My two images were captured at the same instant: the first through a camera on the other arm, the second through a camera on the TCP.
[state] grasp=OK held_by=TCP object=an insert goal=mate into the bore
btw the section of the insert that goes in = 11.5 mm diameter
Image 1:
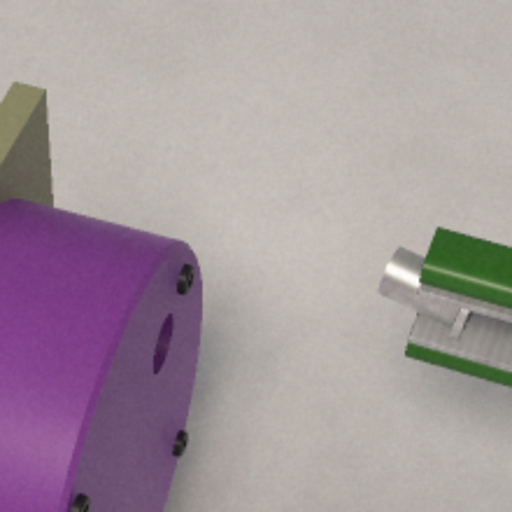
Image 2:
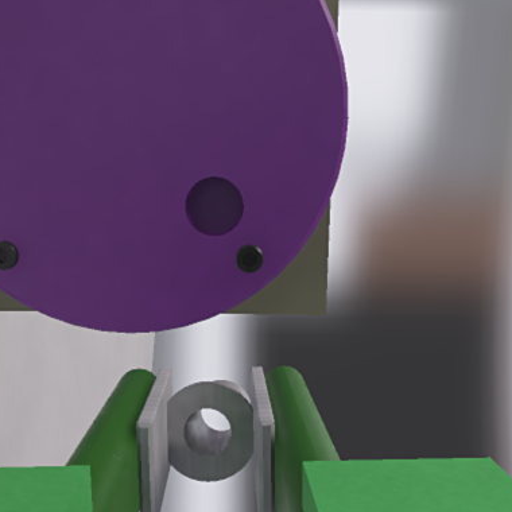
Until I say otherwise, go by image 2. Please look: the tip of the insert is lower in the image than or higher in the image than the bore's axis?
lower
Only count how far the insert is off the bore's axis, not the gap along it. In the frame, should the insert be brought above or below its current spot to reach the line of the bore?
Above
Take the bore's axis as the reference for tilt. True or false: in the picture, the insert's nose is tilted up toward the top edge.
False
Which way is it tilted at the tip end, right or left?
right
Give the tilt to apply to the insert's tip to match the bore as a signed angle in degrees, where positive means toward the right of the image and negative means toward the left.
-5°
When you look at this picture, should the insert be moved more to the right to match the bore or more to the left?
left
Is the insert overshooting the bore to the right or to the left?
right
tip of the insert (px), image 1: [389, 269]
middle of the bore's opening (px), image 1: [163, 343]
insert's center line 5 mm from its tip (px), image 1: [409, 279]
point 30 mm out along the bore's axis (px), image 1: [297, 379]
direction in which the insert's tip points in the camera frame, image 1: [-0.89, -0.44, 0.14]
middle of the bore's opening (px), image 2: [214, 206]
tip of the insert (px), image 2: [221, 410]
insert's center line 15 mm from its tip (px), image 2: [211, 425]
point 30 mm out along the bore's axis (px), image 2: [209, 211]
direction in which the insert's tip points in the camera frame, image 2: [0.08, -0.05, 1.00]
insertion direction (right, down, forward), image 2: [-0.01, -0.21, 0.98]
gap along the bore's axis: 0.0412 m
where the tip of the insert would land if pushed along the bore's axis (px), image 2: [224, 355]
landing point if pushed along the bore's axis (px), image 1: [214, 224]
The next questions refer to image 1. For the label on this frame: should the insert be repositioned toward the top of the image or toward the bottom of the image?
Bottom
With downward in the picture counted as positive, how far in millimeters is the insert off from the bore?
-28.1 mm
